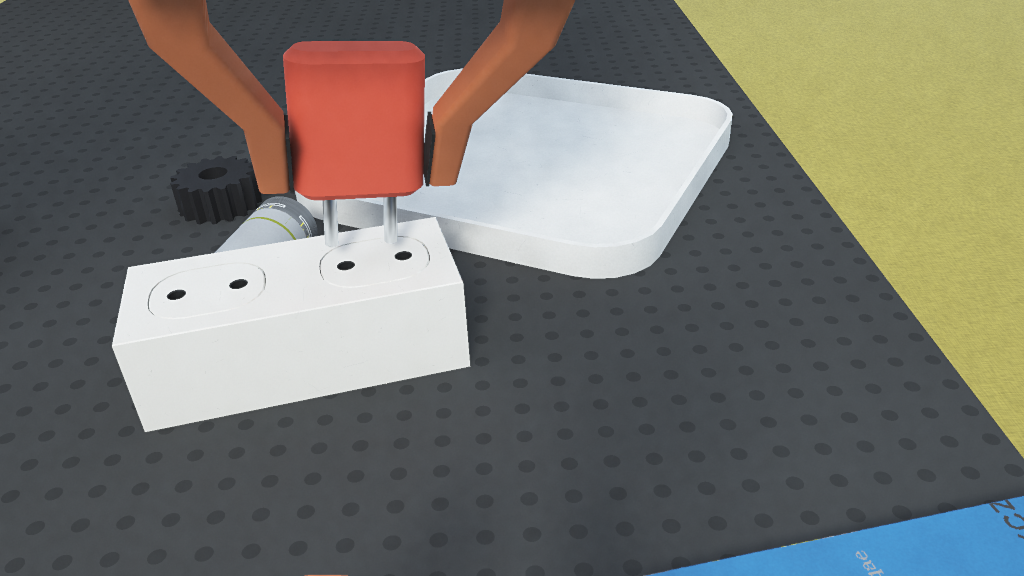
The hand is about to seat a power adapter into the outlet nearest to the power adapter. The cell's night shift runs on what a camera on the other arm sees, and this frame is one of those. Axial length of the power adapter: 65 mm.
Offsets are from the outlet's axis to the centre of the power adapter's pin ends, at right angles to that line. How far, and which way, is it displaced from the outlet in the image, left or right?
3 mm left
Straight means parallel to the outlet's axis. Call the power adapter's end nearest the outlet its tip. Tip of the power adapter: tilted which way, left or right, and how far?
6° to the left
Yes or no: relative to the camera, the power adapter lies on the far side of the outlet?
Yes
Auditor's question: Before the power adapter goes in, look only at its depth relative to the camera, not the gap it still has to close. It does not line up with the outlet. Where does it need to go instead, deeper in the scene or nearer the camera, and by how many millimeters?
Nearer the camera, 2 mm
